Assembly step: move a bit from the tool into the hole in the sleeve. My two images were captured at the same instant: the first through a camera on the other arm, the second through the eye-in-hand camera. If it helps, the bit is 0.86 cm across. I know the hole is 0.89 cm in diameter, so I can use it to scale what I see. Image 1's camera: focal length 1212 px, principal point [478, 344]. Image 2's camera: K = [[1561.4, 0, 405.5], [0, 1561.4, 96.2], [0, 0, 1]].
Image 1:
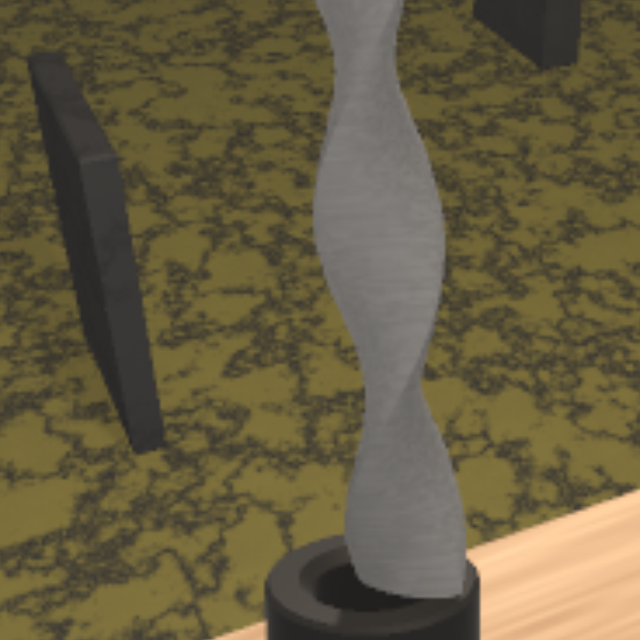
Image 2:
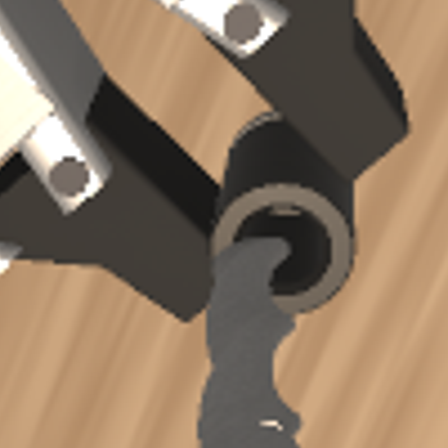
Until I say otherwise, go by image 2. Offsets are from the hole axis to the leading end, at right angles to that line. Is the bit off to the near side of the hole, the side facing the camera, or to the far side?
far
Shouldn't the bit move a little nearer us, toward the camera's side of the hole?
Yes
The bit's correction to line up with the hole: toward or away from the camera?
Toward
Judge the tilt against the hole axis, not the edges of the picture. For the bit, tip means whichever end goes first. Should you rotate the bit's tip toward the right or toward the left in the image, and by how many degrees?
Toward the right, 2.7°
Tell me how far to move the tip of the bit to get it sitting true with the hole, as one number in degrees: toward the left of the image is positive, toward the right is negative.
-2.7°
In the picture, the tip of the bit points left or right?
left
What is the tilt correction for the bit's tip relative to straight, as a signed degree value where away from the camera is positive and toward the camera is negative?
-3.1°
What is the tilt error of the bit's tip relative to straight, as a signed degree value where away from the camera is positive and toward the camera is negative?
+3.1°
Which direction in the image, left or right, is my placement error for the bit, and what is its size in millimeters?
Left, 3.3 mm
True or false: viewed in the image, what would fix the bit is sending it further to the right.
True
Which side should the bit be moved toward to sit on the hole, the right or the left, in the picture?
right
